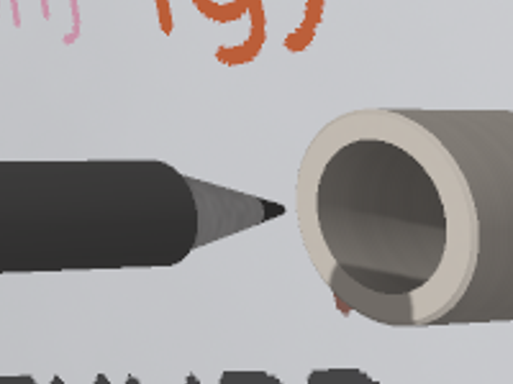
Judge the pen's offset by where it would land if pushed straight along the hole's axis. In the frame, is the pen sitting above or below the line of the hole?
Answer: Above
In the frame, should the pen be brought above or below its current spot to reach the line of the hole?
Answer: Below
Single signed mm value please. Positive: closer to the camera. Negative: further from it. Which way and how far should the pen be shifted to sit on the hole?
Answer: 1.0
